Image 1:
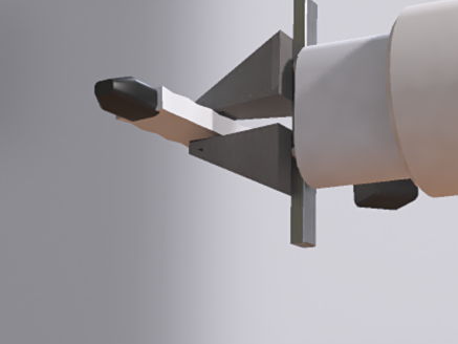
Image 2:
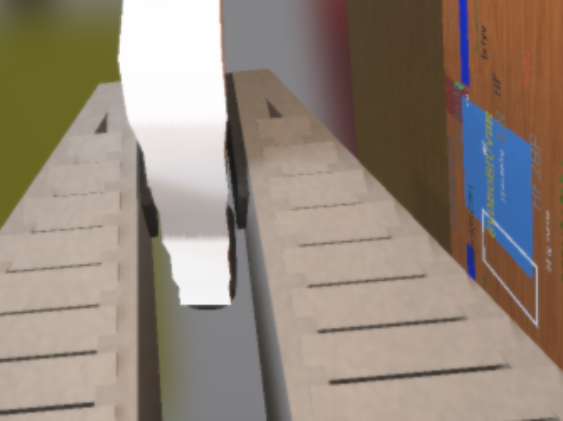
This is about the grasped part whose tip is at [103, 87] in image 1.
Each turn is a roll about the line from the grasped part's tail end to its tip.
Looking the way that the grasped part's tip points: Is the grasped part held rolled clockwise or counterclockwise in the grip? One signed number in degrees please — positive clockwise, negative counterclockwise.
5
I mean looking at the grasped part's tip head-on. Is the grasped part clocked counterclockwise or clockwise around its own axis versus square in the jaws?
counterclockwise
